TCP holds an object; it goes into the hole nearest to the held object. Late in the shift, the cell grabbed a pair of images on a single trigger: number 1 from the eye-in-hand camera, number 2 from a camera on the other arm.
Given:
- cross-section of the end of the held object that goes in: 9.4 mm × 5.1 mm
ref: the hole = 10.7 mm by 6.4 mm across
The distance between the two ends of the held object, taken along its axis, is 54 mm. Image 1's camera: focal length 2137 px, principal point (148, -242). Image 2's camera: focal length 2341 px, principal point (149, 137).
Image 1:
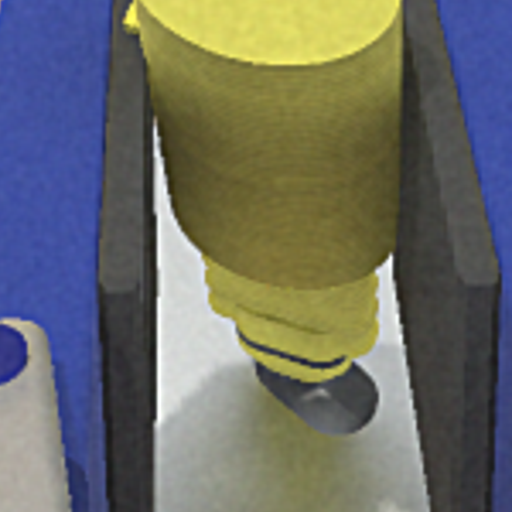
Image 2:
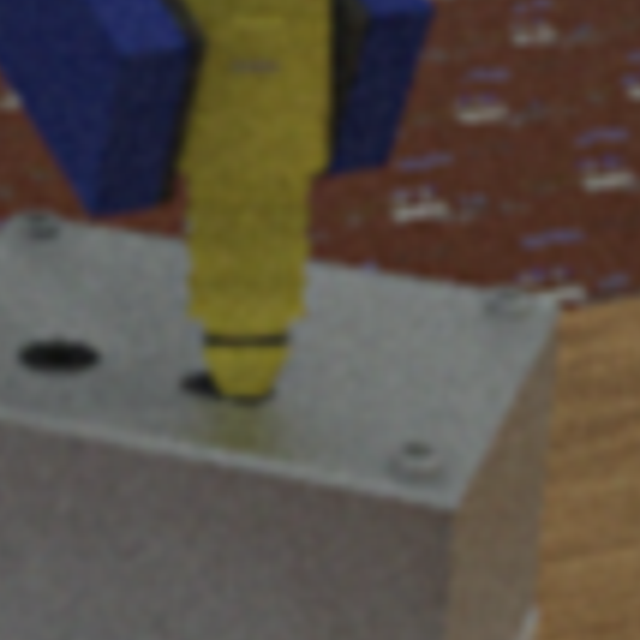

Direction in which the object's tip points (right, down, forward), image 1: [0.09, 0.63, 0.77]
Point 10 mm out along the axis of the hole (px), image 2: (230, 303)

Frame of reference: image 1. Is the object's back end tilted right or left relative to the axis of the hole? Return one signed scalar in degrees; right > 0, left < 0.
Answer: -0.9

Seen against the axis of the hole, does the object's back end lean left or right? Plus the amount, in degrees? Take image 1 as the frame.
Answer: 0.9° left
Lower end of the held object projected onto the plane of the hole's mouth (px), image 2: (245, 392)
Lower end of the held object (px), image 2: (245, 389)
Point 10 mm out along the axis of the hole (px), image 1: (313, 313)
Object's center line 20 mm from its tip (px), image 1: (286, 242)
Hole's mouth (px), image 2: (227, 387)

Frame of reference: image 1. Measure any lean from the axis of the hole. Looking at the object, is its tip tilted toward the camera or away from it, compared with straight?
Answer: away

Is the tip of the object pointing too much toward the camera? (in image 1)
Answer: No
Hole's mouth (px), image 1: (316, 380)

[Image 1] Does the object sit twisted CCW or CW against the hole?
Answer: It sits twisted 23.1° CCW.
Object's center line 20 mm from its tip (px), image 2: (247, 212)

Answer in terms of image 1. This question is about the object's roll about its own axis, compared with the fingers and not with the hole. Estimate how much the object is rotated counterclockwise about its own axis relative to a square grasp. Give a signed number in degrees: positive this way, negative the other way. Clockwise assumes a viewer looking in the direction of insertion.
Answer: -21.4
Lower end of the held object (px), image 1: (297, 359)

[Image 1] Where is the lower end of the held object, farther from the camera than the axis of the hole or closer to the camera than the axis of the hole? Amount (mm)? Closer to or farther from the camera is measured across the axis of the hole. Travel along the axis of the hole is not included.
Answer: 1.6 mm farther

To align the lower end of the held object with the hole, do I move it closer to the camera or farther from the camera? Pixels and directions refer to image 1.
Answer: Closer
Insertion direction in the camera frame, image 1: [0.08, 0.70, 0.71]
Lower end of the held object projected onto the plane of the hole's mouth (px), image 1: (297, 361)

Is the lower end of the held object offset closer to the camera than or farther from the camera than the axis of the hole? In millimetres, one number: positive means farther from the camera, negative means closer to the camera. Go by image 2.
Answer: -0.8
